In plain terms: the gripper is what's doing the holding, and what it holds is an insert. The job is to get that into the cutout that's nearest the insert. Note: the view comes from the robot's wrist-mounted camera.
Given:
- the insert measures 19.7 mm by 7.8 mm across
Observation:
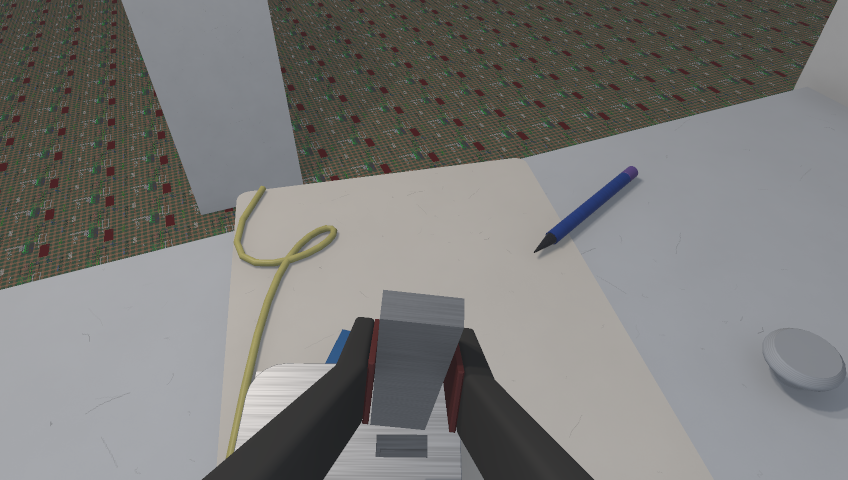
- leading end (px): [398, 416]
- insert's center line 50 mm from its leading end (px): [410, 363]
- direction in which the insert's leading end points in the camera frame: [-0.09, 0.56, 0.82]
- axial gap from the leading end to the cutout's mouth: 35.0 mm
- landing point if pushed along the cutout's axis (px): [402, 446]
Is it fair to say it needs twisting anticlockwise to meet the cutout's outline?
Yes
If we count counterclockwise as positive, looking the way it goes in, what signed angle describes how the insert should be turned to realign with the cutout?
3°
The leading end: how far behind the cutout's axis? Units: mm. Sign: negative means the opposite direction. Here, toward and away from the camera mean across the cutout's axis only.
-0.4
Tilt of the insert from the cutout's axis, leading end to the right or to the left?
left
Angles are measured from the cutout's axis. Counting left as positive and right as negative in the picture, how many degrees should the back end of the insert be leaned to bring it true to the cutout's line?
6°
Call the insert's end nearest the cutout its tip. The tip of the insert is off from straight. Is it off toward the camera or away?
away
